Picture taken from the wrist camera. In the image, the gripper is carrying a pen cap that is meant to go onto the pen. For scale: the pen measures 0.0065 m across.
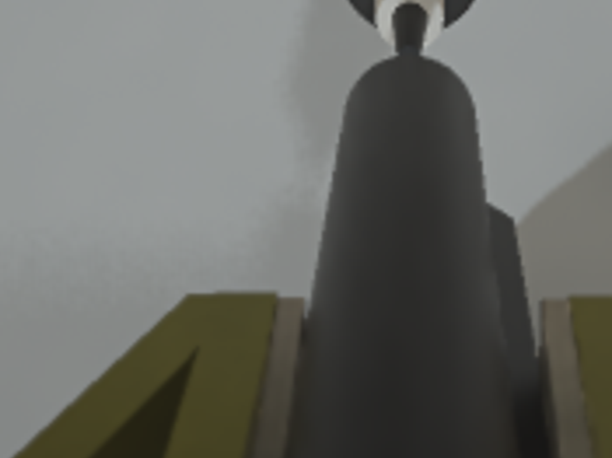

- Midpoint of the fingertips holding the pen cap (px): [422, 335]
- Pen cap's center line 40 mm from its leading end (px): [401, 448]
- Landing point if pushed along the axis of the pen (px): [411, 61]
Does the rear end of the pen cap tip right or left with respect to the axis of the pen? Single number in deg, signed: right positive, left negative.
0
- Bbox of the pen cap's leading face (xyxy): [343, 53, 475, 185]
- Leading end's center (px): [409, 119]
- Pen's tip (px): [408, 57]
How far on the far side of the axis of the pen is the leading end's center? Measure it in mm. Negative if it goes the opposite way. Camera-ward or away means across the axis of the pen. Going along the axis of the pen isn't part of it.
0
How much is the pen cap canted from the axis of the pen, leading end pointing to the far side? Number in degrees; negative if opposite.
10
